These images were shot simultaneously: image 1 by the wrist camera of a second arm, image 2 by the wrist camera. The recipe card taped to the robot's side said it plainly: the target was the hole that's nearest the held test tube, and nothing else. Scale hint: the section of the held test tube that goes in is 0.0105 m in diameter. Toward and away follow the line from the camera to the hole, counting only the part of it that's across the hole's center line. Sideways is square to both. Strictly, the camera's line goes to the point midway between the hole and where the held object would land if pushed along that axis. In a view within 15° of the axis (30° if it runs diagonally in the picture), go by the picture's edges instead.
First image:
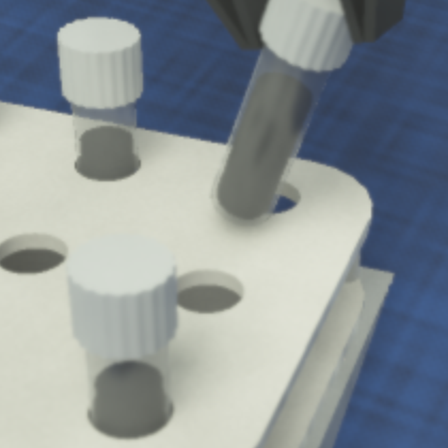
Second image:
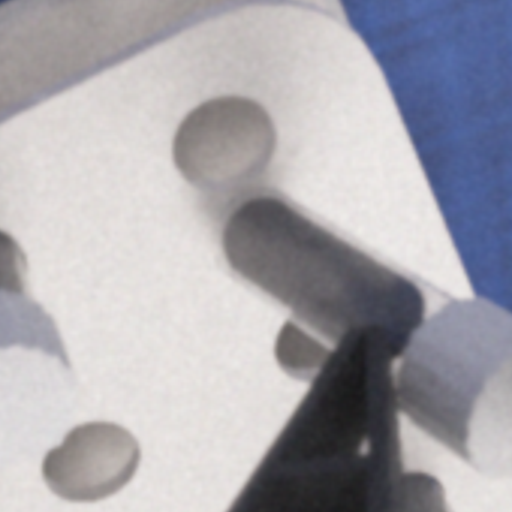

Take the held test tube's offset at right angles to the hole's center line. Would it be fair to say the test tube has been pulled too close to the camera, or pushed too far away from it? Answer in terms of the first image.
pulled

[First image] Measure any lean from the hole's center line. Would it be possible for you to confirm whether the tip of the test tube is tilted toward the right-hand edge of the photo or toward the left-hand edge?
It is tilted toward the left-hand edge.

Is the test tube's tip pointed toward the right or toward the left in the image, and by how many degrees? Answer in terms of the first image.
Toward the left, 16°

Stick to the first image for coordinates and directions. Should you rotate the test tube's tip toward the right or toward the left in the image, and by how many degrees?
Toward the right, 16°

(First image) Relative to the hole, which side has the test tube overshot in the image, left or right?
Left

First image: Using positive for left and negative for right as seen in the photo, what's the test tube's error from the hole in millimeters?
+4.4 mm

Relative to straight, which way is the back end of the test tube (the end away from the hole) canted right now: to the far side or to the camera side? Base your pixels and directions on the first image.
Camera side

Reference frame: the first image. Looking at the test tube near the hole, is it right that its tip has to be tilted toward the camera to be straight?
Yes
